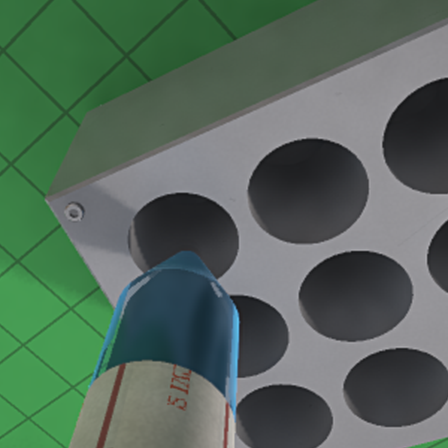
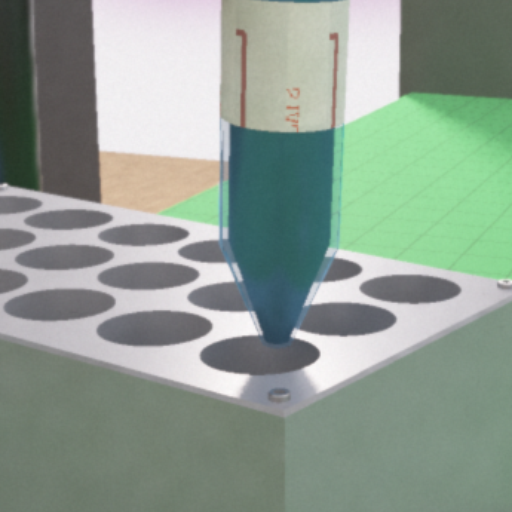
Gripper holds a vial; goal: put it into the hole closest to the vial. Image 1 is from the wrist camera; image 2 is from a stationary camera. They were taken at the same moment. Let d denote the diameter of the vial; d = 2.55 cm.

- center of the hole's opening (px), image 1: (182, 242)
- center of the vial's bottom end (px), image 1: (187, 262)
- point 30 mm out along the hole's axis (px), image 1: (178, 320)
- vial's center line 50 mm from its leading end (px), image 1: (158, 419)
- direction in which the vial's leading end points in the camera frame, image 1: [0.19, -0.44, 0.88]
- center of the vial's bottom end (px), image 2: (276, 342)
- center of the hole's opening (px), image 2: (260, 353)
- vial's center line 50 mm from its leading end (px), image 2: (282, 119)
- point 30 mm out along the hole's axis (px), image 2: (259, 219)
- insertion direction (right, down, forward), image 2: [-0.03, 0.96, 0.28]
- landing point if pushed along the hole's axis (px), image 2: (276, 349)
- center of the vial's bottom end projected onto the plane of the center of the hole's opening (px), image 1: (187, 258)
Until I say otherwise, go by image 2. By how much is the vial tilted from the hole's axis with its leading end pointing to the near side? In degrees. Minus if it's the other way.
-4
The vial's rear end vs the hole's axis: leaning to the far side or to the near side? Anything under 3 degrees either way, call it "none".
near side
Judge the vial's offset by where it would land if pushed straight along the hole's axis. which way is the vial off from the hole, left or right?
right
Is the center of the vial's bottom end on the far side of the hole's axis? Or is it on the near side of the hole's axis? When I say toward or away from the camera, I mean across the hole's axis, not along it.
far side
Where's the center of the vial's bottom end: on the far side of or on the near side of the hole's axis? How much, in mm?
far side, 3 mm
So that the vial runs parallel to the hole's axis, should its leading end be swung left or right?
right
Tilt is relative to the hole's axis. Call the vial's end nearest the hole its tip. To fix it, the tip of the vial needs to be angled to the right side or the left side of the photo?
It needs to be angled to the right side.
